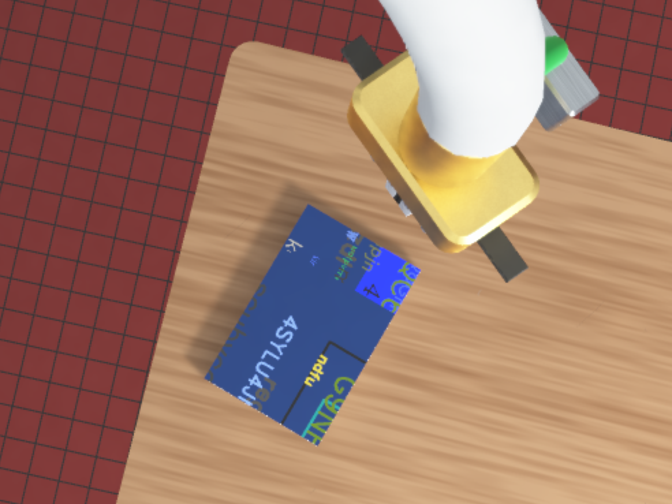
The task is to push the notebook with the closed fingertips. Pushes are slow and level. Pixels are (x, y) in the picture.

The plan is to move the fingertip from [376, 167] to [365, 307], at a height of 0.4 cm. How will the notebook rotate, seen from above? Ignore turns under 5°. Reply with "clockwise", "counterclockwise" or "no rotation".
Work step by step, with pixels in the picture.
In the picture, it goes mostly down.
The center of mass is at [312, 324].
The push's line passes right of the center of mass.
Pushing down, right of the center of mass, turns it clockwise.
Answer: clockwise
